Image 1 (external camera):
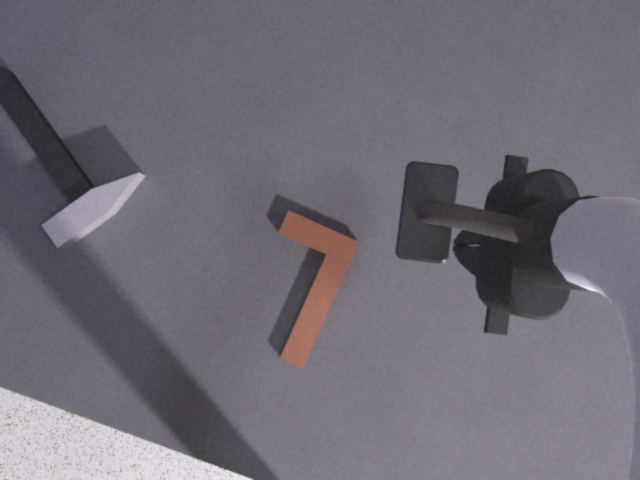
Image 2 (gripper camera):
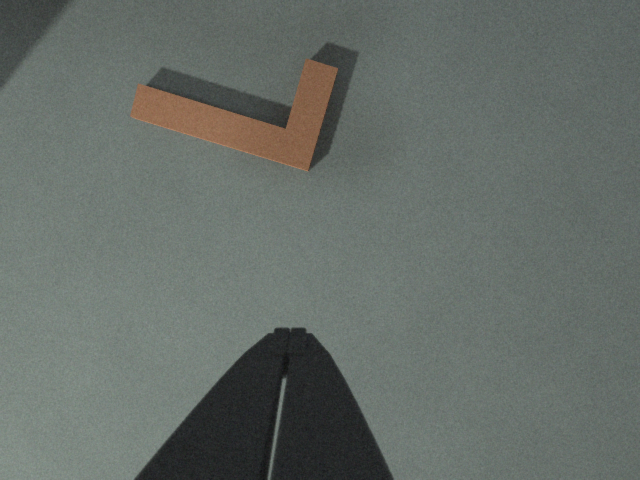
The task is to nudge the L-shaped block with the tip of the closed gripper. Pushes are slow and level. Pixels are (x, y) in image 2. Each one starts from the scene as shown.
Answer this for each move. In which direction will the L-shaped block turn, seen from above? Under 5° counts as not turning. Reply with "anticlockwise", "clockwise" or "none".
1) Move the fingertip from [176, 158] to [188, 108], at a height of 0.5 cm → clockwise
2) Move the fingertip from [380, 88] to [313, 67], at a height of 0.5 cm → anticlockwise
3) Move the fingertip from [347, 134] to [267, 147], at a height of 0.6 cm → clockwise
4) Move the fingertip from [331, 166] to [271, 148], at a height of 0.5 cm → clockwise
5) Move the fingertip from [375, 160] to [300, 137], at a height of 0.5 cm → none
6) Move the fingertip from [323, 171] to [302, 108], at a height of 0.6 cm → anticlockwise
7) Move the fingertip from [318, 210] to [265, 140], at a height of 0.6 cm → anticlockwise
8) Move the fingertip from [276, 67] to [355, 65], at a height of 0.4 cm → clockwise
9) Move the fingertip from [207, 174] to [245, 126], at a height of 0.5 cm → none
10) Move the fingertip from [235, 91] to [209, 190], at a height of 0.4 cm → anticlockwise
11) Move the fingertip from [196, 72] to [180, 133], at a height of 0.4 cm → anticlockwise
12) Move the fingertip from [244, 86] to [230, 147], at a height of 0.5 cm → anticlockwise
